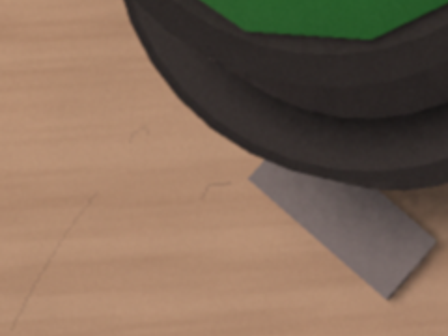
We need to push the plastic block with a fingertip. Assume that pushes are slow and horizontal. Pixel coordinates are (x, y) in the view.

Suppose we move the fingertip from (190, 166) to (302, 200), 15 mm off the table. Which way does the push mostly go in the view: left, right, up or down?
right

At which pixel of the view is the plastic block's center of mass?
(345, 214)

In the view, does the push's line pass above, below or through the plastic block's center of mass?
Through it

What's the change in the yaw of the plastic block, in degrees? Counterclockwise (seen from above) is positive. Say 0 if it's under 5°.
0
